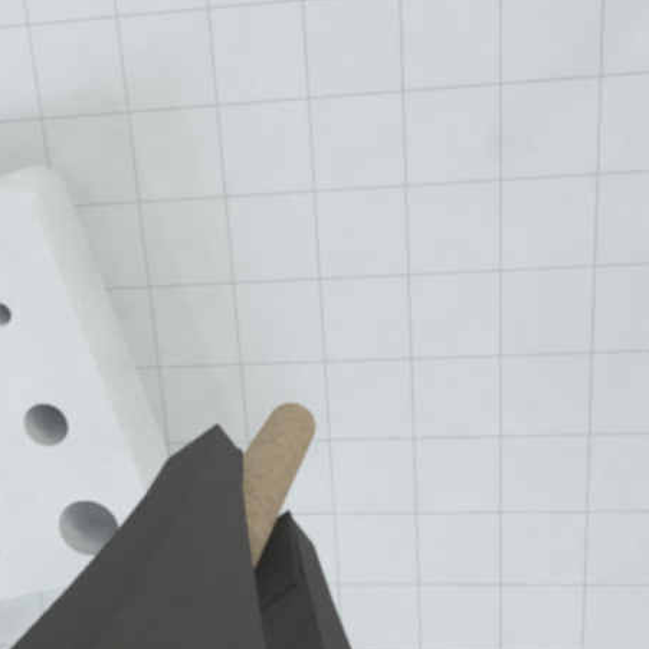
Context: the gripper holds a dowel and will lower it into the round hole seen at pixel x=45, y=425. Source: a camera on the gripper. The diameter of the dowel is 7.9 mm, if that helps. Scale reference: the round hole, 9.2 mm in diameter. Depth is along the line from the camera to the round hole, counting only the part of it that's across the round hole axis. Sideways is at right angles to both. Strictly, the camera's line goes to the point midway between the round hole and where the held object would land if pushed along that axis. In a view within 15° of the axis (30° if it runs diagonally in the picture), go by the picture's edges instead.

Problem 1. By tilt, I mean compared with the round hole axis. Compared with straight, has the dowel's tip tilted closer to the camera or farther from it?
Farther from the camera.
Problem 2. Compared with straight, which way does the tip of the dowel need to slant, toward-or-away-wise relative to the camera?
Toward the camera
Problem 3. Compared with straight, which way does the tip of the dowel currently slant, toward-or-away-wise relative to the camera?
Away from the camera
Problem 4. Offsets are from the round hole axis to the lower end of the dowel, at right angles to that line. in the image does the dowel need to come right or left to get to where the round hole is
left
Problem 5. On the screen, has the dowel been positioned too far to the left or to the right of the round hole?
It has been positioned too far to the right.
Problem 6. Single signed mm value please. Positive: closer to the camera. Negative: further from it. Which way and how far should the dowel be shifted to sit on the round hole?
-36.6
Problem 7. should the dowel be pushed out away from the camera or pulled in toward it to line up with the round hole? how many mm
pushed out away from the camera, 36.6 mm
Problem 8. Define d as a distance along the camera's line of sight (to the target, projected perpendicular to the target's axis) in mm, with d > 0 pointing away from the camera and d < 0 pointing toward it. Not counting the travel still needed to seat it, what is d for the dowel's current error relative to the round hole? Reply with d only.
-36.6
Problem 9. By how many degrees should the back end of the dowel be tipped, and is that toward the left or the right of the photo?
6°, toward the right.
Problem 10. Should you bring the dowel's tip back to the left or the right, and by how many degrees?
The left, 6°
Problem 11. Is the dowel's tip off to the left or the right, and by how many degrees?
The right, 6°
